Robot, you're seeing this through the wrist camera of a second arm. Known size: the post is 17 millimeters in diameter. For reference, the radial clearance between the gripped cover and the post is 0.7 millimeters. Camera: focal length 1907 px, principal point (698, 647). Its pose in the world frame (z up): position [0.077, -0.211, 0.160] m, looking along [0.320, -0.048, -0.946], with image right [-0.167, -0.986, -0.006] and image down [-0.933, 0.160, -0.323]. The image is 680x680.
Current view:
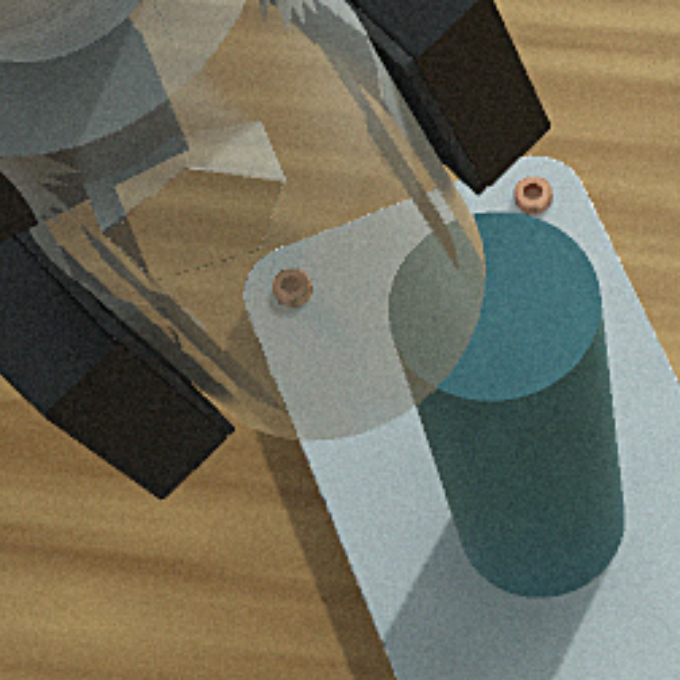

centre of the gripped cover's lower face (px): (330, 289)
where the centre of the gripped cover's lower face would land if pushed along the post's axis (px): (374, 407)

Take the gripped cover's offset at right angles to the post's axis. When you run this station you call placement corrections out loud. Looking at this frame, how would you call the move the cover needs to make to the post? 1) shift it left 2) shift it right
2

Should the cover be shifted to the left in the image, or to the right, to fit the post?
It should be shifted to the right.

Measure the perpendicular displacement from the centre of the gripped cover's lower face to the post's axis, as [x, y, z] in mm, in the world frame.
[7.4, -10.5, 0.0]
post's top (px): (494, 304)

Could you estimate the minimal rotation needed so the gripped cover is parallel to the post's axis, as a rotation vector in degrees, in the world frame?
[9, 4, 0]
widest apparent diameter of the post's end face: 213 px
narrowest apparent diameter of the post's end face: 187 px

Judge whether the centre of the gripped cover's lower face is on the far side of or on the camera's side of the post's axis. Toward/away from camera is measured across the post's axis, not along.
camera's side

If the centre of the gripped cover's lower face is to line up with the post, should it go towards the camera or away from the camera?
away
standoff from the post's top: 18.4 mm

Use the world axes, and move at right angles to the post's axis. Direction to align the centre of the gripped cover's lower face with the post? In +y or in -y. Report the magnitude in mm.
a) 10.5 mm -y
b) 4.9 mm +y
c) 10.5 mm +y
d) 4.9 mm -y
a

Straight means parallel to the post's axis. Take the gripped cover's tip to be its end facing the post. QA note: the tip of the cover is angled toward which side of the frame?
Right

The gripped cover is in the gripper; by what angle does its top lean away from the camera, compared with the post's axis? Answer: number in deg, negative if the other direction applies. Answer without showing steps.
-3

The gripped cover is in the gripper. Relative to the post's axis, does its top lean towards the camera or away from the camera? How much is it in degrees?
towards, 3°
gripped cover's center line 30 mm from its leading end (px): (143, 63)
